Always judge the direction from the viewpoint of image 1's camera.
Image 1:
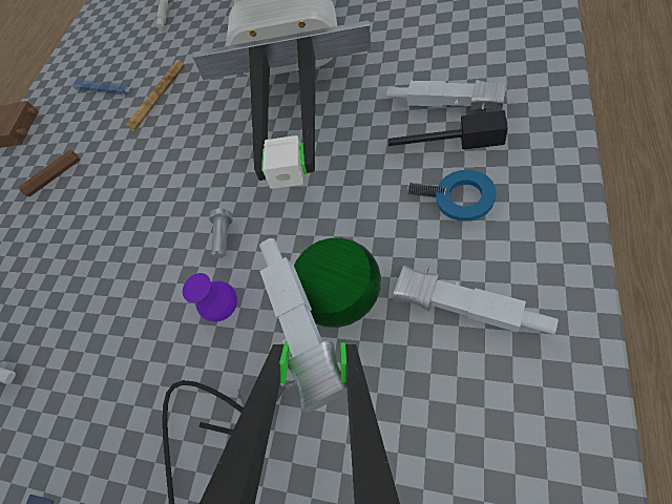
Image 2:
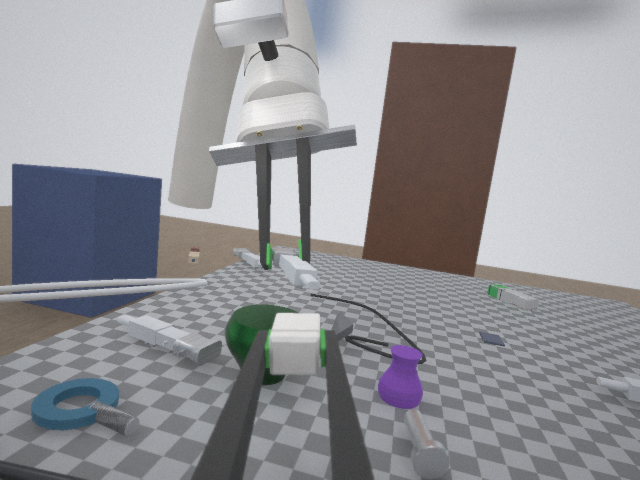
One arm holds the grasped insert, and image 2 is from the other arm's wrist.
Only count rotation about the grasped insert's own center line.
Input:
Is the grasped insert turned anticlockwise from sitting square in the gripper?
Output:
yes

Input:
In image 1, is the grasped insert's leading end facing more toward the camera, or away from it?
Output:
away

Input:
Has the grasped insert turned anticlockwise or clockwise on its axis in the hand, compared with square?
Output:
anticlockwise
